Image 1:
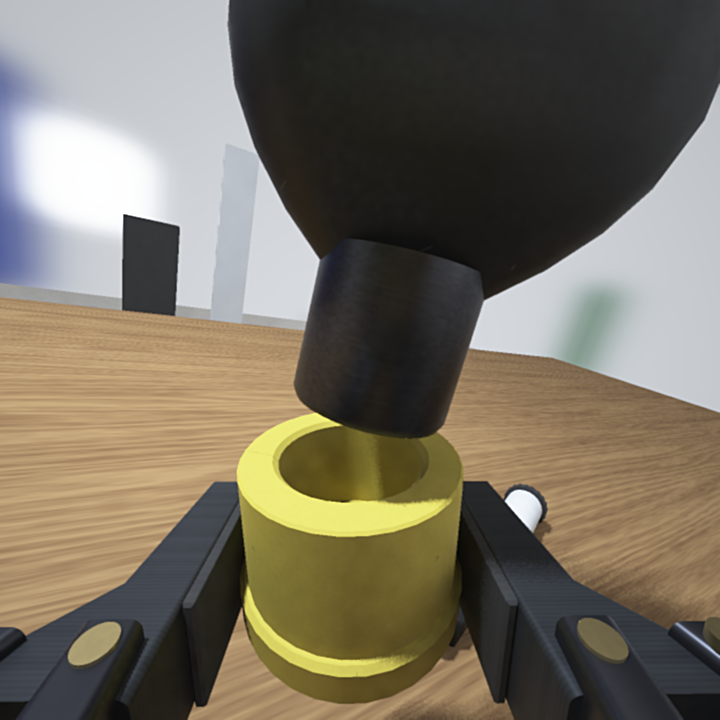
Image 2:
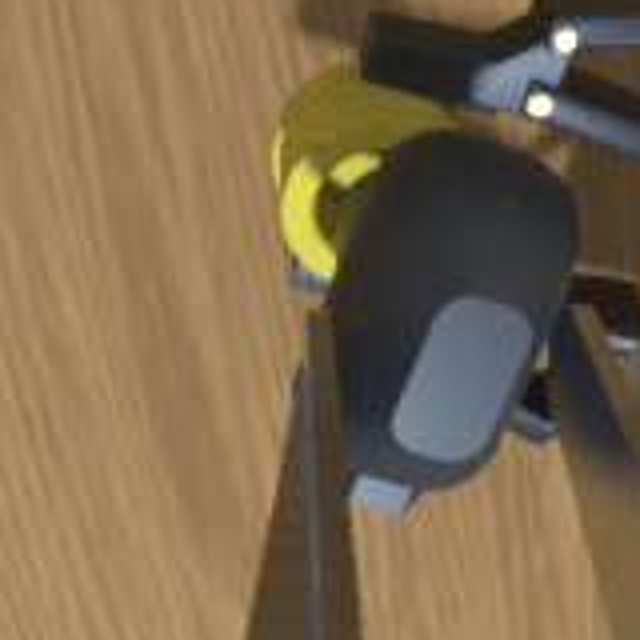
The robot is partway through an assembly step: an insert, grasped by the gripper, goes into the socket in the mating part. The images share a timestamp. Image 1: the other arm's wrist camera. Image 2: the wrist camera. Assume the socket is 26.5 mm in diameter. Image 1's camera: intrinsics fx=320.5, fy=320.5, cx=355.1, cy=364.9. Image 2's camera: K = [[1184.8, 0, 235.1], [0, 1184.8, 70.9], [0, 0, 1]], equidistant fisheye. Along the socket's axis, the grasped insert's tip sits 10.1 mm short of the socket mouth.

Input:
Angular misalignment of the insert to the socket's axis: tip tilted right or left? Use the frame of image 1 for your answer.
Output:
left
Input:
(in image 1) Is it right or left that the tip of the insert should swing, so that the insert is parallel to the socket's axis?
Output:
right
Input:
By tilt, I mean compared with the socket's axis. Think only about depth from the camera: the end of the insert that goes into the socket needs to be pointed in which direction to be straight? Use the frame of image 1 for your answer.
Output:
Away from the camera
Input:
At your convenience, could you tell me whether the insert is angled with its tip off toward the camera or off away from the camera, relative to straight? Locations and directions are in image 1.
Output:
Toward
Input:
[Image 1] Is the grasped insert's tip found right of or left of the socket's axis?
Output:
right
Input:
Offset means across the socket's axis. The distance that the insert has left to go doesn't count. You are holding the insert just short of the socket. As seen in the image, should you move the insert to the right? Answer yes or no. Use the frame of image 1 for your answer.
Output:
No
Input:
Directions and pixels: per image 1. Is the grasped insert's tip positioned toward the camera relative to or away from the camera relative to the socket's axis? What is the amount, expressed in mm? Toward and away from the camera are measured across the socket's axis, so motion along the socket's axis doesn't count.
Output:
toward, 1.7 mm
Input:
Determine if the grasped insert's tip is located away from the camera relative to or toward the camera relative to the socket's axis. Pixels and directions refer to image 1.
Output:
toward
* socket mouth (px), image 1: (350, 451)
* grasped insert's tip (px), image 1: (367, 404)
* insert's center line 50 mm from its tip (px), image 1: (454, 76)
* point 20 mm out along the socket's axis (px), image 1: (350, 345)
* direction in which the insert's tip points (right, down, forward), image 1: [-0.24, 0.95, 0.20]
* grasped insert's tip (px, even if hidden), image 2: (396, 226)
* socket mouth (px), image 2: (378, 210)
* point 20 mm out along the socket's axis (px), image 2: (388, 263)
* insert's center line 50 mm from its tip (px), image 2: (436, 320)
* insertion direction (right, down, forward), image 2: [0.01, -0.41, 0.91]
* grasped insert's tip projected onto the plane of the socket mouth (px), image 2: (391, 200)
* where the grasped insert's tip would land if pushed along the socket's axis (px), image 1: (366, 456)
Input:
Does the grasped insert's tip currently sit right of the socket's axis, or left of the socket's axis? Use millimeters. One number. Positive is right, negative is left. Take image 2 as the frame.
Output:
+2.9
